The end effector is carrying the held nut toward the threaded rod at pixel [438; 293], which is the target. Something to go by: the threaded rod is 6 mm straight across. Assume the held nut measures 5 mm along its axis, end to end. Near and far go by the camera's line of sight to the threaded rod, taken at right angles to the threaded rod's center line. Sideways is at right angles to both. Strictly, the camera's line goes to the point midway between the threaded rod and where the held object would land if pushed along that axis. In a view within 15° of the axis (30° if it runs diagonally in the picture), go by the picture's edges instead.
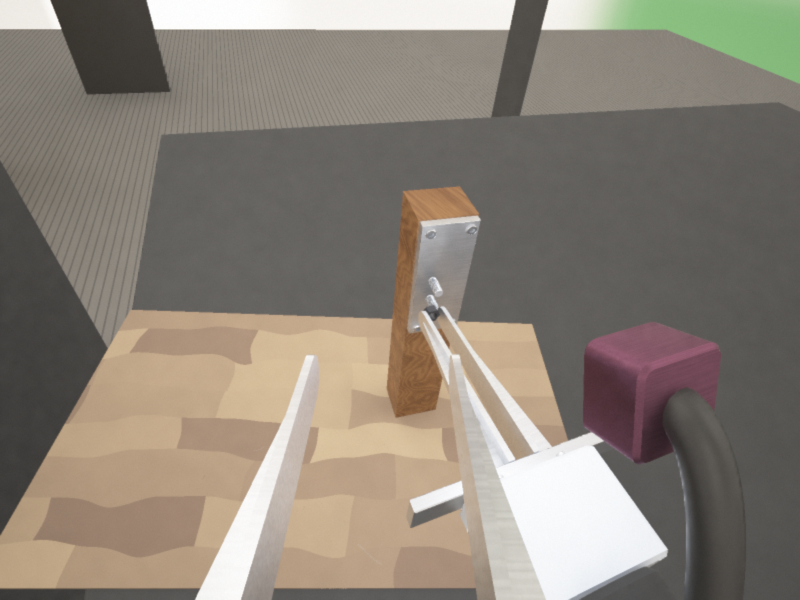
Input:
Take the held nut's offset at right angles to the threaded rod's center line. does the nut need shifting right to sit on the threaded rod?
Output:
yes
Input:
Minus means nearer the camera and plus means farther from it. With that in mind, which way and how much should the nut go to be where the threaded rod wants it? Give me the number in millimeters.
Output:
-1.5 mm
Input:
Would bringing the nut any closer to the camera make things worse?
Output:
No
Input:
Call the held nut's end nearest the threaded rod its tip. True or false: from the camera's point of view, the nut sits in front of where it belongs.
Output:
False
